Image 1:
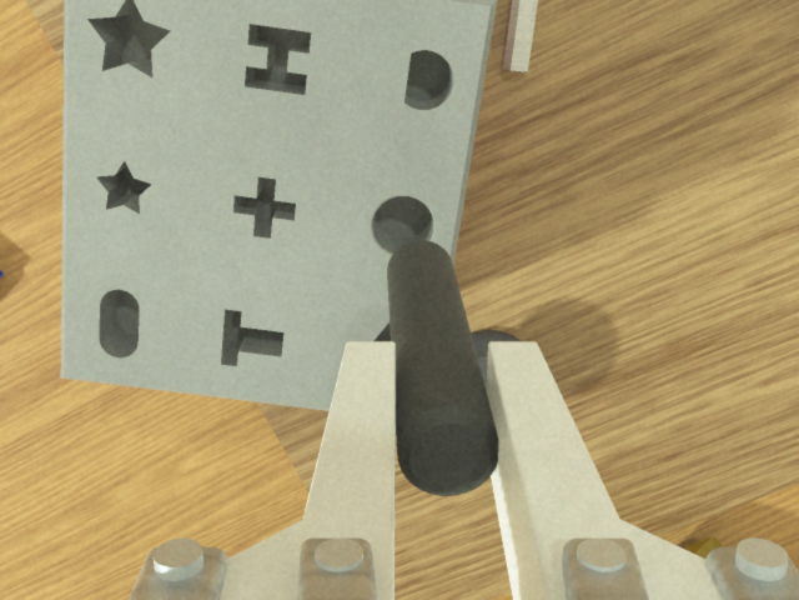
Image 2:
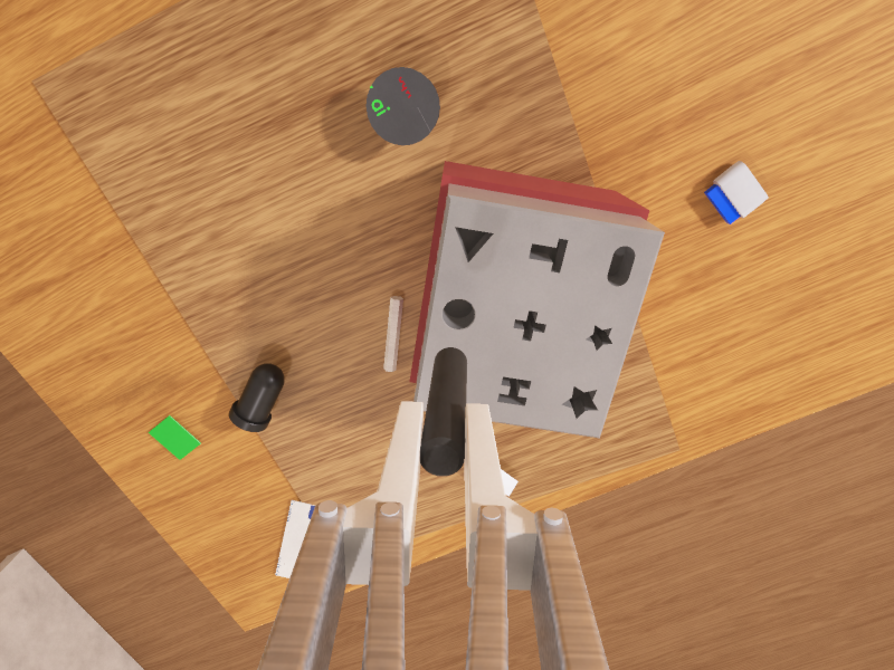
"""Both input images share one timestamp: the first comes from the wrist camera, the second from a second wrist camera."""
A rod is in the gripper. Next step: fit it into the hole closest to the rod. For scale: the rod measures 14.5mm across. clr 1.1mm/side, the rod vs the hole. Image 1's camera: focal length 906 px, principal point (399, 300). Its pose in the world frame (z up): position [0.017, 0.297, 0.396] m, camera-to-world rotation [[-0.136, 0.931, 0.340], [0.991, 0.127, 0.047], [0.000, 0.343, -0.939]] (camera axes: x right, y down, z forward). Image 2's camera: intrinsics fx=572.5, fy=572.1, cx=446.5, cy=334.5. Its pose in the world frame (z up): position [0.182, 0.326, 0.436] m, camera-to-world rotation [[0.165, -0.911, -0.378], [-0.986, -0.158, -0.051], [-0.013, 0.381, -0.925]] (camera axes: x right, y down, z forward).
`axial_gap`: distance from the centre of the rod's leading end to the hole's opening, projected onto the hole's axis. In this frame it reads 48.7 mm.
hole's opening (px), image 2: (458, 314)
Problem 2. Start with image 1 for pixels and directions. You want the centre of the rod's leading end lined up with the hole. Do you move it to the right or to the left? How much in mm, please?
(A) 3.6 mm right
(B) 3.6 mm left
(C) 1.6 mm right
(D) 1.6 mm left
B
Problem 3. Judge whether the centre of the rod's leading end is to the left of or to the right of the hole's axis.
right
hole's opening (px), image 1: (403, 226)
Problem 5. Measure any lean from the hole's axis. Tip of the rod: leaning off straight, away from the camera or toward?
Toward
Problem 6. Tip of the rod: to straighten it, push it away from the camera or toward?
Away
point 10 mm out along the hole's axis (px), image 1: (403, 236)
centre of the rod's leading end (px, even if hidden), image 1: (419, 269)
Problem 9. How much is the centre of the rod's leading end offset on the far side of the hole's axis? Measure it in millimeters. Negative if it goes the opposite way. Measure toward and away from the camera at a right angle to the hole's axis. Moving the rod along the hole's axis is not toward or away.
-3.7
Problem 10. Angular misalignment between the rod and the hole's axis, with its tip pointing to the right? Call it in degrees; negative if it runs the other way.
-2
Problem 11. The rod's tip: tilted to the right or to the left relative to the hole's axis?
left
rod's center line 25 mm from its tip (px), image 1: (426, 313)
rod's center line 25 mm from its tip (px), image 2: (448, 386)
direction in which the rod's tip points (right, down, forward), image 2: [0.04, -0.36, 0.93]
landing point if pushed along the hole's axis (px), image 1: (416, 212)
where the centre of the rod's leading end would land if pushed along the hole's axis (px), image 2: (451, 321)
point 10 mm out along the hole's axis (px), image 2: (458, 321)
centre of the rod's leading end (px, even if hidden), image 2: (450, 361)
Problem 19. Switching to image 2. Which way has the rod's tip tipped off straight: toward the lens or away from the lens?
Away from the lens, by 2°.
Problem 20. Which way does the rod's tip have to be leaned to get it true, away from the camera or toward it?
Toward
